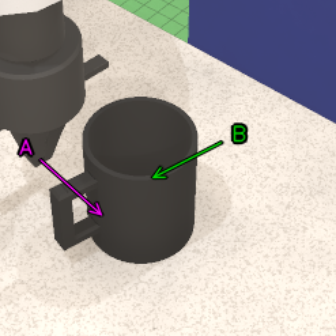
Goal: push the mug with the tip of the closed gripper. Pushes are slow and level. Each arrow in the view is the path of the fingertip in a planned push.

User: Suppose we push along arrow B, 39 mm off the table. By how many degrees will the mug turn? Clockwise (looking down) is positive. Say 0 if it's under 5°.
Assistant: 0
